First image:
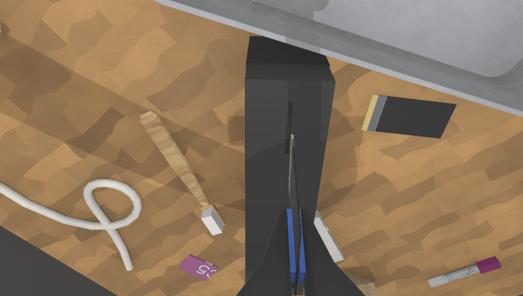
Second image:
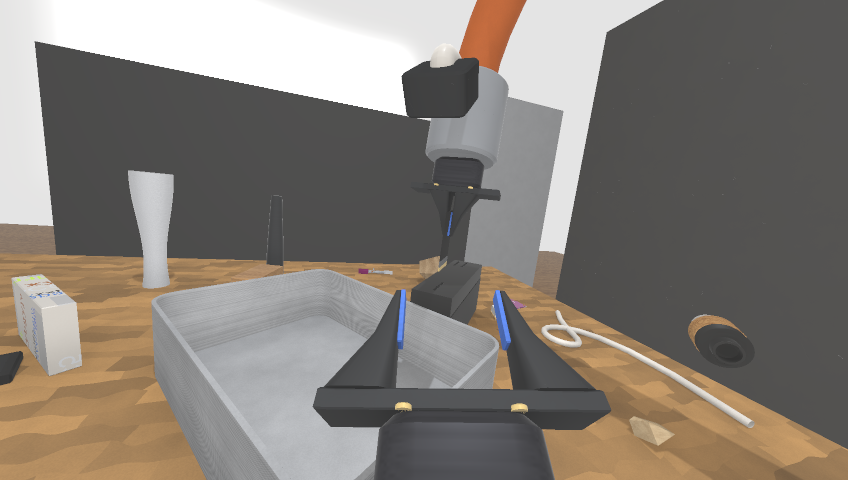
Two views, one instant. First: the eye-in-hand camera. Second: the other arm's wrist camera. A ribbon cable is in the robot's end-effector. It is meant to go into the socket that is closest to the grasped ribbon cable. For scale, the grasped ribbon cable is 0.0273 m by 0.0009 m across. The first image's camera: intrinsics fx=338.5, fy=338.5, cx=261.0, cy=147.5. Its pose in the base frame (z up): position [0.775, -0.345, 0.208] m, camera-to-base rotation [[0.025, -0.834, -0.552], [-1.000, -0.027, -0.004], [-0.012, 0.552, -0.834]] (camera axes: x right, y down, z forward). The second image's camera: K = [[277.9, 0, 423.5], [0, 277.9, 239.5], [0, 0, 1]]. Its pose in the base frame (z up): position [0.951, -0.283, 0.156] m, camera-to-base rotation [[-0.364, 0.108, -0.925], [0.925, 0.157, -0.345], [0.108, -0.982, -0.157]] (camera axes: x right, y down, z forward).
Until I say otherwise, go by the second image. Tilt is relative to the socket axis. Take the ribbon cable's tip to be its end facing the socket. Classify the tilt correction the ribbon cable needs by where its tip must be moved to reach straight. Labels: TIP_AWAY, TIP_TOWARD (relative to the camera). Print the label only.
TIP_TOWARD
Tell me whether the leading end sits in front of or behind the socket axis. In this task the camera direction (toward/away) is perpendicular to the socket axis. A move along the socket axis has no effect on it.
Behind
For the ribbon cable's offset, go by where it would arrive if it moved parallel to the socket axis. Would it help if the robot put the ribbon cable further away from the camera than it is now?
No
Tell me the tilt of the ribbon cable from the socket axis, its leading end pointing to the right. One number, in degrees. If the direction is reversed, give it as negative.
-1
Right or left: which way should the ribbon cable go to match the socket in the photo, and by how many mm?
Left, 2 mm
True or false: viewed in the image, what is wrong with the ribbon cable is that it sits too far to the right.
True
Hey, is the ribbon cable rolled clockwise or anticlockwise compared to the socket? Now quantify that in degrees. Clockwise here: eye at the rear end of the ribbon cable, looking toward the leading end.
Anticlockwise, 1 degree
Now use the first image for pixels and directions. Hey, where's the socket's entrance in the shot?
(289, 129)
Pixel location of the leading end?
(290, 161)
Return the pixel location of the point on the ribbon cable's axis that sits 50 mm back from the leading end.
(296, 245)
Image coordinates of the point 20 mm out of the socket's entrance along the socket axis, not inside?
(291, 152)
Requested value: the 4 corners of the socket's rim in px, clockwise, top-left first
(288, 102), (293, 102), (289, 154), (284, 154)
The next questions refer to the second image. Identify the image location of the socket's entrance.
(438, 286)
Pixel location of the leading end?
(442, 267)
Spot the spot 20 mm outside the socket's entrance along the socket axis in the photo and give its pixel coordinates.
(440, 266)
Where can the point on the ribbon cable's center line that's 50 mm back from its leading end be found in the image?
(448, 219)
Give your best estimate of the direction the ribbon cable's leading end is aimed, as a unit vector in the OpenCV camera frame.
[-0.11, 0.97, 0.22]
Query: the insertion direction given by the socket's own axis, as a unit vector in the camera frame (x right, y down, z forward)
[-0.11, 0.98, 0.16]
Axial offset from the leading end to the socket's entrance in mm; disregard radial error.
18 mm
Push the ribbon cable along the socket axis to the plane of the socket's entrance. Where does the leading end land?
(440, 284)
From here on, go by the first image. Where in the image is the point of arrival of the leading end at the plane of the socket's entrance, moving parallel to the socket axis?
(288, 140)
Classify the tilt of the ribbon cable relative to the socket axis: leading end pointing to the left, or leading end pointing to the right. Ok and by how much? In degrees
Right, 1 degree
